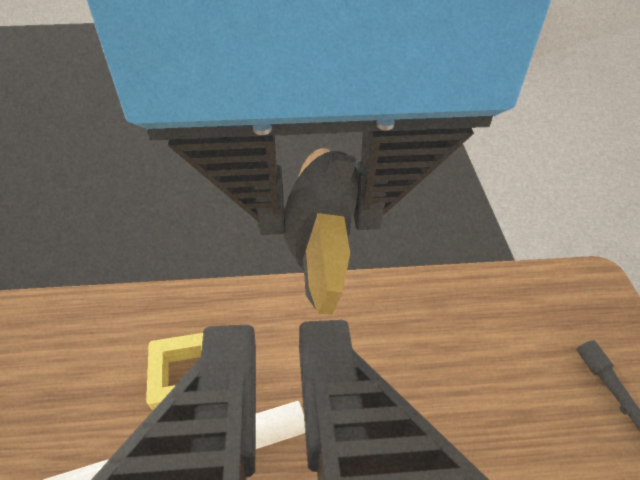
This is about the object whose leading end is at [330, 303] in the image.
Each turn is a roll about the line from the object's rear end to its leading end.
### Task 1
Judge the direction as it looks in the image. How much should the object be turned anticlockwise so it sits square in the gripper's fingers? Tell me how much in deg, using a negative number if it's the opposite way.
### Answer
13
